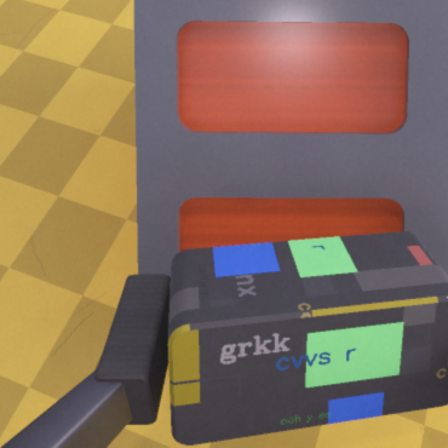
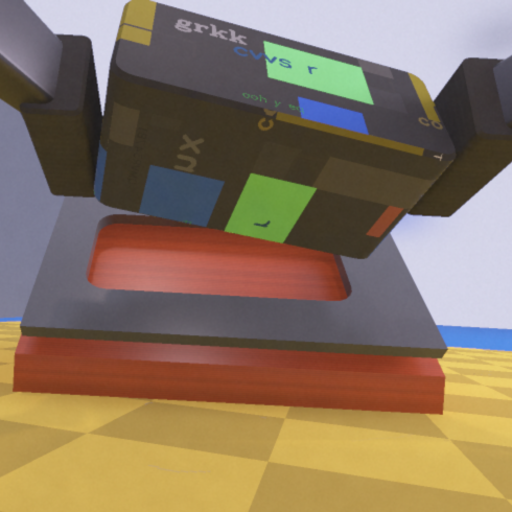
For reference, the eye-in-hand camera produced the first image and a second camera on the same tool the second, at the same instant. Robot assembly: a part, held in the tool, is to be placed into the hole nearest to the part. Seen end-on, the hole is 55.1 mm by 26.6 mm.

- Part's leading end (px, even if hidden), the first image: [298, 288]
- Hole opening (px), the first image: [291, 251]
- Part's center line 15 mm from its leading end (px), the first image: [314, 336]
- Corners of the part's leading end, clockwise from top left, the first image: [174, 251], [415, 231], [407, 321], [177, 348]
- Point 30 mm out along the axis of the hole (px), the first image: [290, 312]
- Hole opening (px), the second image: [217, 253]
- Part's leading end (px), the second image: [236, 191]
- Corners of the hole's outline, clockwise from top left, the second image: [100, 213], [329, 225], [356, 302], [82, 287]
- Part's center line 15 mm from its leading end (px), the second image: [266, 123]
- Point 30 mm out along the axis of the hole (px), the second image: [237, 117]
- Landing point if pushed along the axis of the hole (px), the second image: [225, 258]
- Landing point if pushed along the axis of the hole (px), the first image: [298, 257]

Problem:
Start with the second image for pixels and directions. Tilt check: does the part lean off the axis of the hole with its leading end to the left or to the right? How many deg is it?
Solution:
12° left

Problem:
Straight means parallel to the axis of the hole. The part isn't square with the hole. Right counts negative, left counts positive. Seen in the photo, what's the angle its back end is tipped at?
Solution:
-12°

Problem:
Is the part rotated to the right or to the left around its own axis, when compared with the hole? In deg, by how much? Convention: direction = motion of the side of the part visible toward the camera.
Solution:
0°

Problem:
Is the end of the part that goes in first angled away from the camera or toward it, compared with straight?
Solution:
away

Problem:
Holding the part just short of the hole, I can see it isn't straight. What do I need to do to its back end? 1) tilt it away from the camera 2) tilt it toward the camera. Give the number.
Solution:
1

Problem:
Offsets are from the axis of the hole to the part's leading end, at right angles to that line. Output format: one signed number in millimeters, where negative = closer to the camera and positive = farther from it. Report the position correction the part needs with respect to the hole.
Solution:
1.4

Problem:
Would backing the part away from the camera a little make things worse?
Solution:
No
